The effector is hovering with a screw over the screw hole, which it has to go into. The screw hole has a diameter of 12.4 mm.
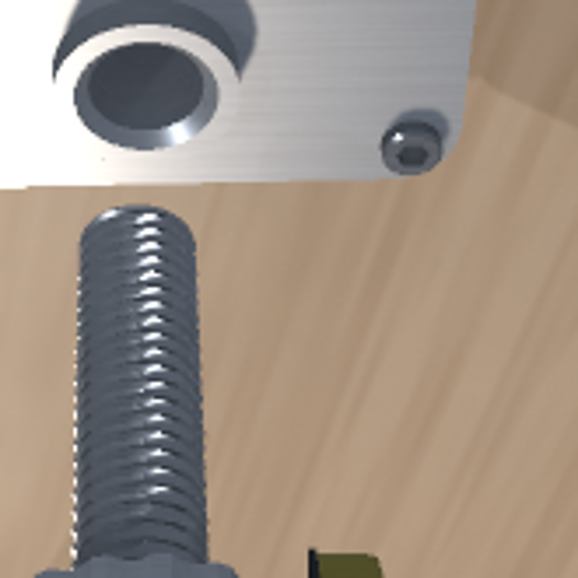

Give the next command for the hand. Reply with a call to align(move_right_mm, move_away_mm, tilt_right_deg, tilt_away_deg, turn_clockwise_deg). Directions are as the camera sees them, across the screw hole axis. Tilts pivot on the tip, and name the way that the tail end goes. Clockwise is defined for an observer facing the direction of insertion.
align(1.3, -2.6, 0, 0, 0)
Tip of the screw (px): (136, 243)
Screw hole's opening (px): (146, 97)
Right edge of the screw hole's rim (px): (204, 96)
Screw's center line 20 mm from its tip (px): (138, 399)
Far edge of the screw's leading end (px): (137, 282)
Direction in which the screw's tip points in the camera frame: [-0.01, -0.63, 0.77]
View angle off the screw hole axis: 42°
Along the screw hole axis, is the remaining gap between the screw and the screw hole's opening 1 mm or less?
No
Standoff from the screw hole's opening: 18.9 mm
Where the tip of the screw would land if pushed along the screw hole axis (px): (134, 115)
